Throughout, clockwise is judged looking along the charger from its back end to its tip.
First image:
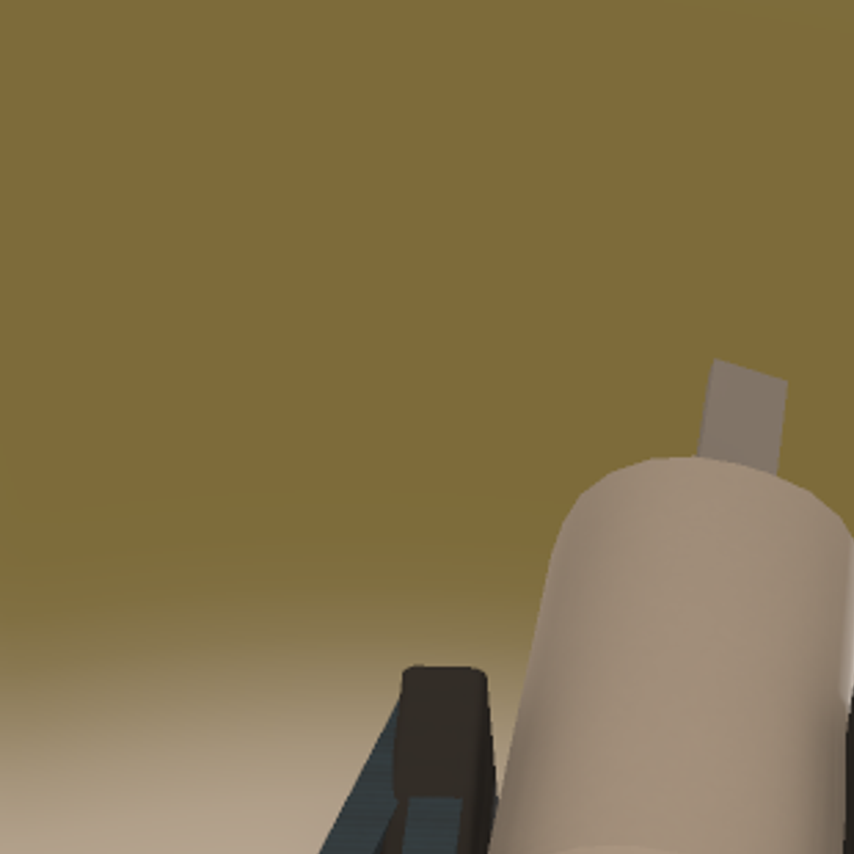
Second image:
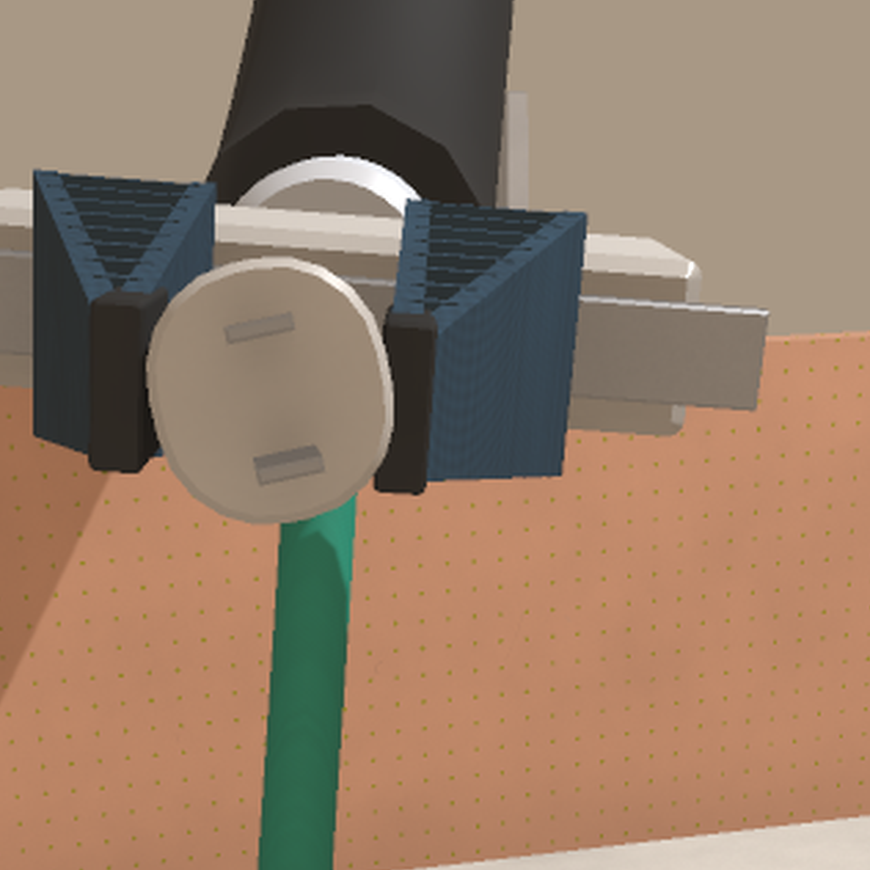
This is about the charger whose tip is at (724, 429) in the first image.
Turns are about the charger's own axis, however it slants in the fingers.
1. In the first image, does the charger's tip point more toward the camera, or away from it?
Away

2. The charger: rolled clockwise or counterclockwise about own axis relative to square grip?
Clockwise

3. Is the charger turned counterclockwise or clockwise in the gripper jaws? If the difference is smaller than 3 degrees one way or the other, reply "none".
Clockwise
